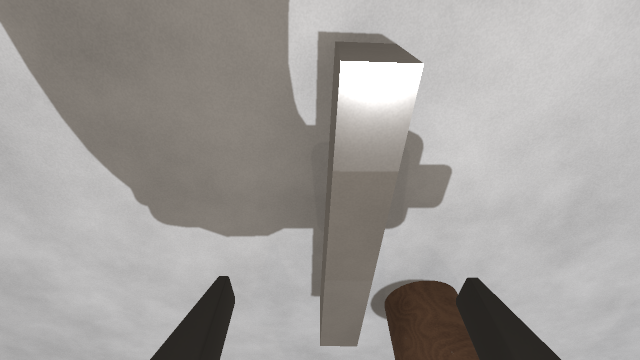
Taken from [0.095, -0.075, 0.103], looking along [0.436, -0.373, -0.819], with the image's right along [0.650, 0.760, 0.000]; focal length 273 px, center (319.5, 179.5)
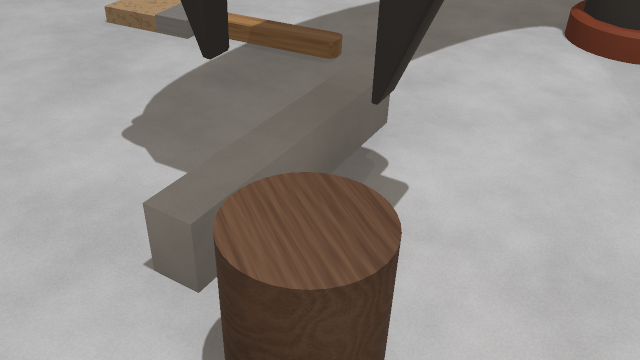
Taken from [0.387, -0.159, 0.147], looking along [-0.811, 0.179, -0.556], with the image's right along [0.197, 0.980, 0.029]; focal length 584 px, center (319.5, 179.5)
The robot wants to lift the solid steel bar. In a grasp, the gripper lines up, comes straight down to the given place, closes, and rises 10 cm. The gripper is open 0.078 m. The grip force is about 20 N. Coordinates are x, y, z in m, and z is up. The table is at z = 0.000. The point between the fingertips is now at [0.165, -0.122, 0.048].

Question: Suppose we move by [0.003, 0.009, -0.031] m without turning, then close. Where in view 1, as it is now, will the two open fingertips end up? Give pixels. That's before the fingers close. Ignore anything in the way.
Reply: [270, 216] and [453, 217]

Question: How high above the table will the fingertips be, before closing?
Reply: 0.017 m

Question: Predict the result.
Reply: It's held firmly, and lifts cleanly.
